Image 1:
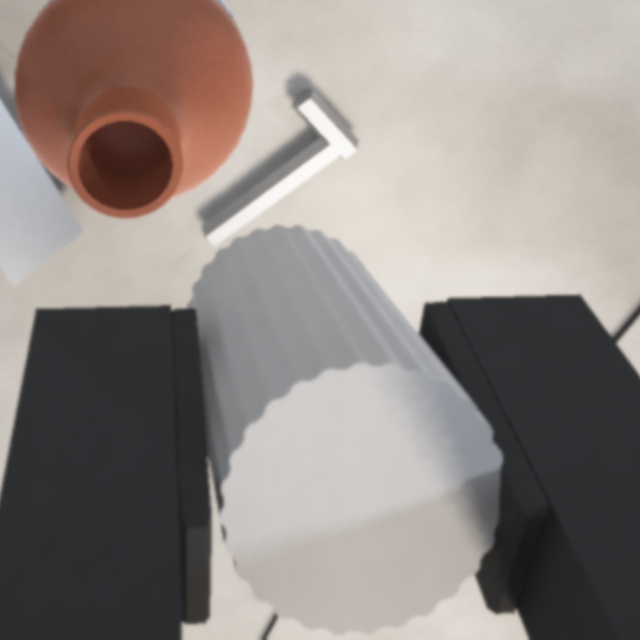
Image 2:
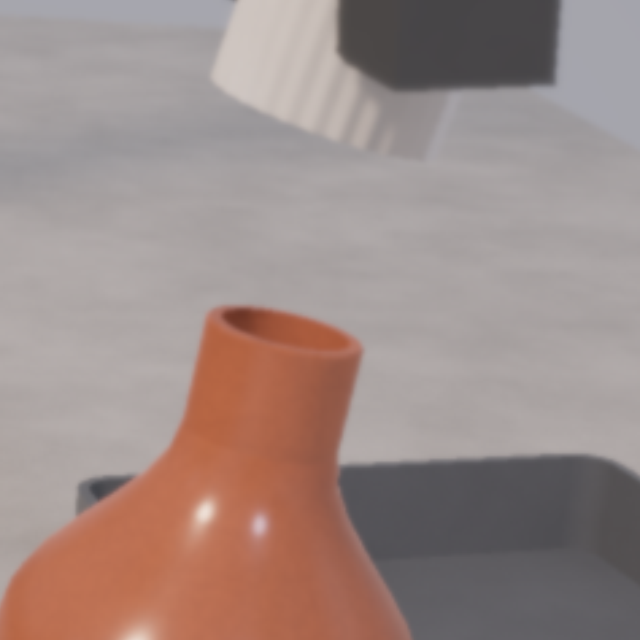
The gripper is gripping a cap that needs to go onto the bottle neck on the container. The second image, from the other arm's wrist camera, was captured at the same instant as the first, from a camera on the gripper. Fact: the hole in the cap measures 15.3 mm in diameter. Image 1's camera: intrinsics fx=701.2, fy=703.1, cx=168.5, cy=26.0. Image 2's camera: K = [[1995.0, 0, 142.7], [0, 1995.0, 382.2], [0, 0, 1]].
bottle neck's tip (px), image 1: [125, 166]
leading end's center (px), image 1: [281, 318]
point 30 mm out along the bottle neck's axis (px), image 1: [109, 307]
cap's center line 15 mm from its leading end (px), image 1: [326, 416]
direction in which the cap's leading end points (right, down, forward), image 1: [-0.07, -0.10, 0.99]
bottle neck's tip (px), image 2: [285, 329]
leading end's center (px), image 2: [323, 116]
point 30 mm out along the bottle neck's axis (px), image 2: [362, 5]
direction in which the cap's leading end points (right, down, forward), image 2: [-0.32, 0.90, 0.30]
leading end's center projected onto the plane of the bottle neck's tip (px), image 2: [262, 375]
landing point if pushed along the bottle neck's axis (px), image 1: [252, 213]
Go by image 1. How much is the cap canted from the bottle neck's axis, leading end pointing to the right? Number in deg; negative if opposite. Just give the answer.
-4
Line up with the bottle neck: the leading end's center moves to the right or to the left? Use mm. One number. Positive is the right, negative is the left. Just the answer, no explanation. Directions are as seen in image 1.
-15.8
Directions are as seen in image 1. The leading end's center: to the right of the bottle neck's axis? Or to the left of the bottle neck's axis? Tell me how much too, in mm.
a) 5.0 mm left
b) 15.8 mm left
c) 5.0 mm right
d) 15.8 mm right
d
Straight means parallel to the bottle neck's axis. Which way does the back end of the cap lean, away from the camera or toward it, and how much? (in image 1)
Toward the camera, 6 degrees.
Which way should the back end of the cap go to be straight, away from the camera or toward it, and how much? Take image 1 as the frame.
Away from the camera, 6 degrees.
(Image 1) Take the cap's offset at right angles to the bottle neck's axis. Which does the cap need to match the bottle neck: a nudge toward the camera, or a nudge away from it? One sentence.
It needs a nudge toward the camera.
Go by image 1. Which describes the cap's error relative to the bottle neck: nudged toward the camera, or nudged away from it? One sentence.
It's nudged away from the camera.
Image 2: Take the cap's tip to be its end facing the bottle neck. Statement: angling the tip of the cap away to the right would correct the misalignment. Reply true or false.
true
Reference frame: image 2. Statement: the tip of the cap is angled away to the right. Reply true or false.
false
